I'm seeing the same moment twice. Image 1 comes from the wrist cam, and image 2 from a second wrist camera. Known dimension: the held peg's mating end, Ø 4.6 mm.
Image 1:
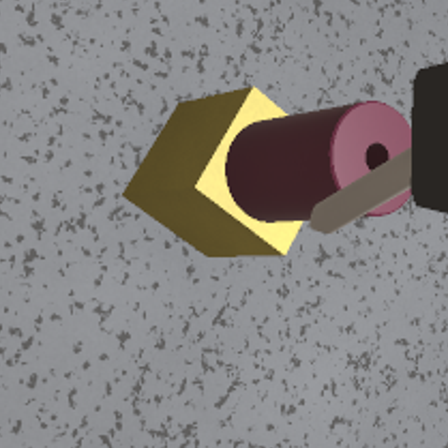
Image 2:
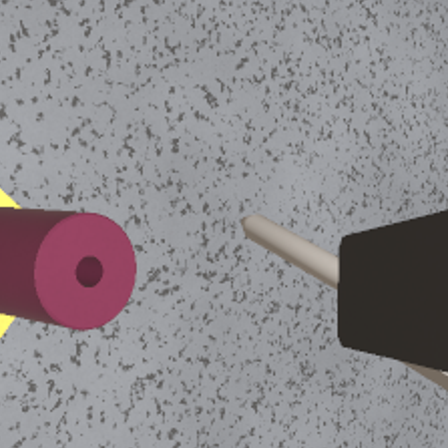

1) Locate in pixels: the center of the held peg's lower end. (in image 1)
(314,224)

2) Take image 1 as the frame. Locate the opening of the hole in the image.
(377,158)

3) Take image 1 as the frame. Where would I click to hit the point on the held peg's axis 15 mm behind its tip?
(380,185)

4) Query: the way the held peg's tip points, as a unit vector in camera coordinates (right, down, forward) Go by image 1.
[-0.65, 0.39, 0.65]

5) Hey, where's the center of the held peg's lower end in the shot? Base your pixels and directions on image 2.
(244,221)

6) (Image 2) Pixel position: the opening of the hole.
(89,271)

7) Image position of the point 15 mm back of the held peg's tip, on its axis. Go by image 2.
(302,253)

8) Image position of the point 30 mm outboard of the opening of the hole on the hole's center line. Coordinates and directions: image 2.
(217,289)

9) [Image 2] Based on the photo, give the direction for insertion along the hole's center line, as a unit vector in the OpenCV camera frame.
[-0.78, -0.10, 0.62]

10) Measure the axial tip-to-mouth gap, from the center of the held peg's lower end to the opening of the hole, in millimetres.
11.8 mm

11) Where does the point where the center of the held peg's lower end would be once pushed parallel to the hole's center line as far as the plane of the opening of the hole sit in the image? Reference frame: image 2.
(198,218)

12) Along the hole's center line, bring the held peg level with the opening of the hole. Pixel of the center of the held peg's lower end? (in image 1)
(266,227)

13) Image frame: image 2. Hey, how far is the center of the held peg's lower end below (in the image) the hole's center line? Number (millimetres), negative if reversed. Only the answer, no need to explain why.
-10.8

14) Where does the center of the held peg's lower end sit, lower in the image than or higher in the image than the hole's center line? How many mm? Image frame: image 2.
higher, 10.8 mm

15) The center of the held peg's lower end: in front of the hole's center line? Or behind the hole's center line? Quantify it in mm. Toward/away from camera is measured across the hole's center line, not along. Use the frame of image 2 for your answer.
behind, 21.8 mm

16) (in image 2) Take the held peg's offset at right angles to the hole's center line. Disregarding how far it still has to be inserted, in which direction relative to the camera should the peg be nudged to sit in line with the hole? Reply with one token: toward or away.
toward
